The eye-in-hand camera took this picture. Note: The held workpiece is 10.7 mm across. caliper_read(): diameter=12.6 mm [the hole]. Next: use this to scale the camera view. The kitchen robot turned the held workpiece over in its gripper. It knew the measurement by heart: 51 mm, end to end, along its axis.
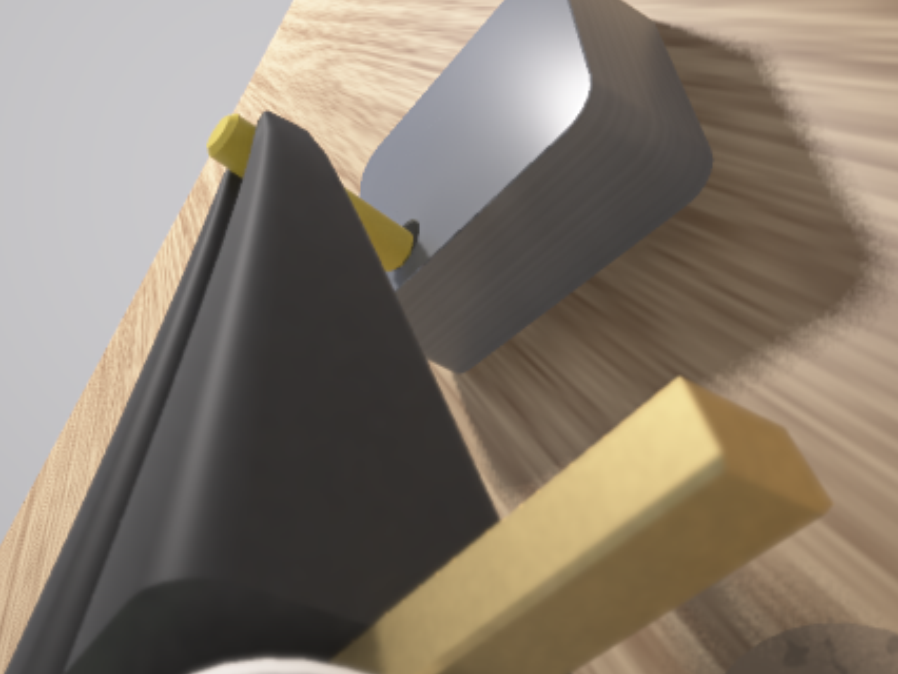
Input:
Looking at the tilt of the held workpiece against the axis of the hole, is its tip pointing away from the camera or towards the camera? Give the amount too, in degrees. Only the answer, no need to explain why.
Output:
6 degrees away

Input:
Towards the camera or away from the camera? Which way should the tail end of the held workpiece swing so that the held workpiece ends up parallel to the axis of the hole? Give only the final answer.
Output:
Away

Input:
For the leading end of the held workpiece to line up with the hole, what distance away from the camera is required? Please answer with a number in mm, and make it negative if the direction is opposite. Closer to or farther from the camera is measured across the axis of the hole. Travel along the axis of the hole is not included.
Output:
3

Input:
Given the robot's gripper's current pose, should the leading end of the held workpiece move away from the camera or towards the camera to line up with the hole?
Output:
Away
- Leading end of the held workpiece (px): [401, 254]
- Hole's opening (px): [402, 244]
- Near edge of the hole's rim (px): [412, 249]
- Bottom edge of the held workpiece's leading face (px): [391, 268]

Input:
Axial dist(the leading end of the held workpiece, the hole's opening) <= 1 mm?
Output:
Yes
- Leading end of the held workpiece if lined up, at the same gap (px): [400, 243]
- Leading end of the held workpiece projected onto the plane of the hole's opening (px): [403, 255]
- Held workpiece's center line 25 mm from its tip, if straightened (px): [306, 206]
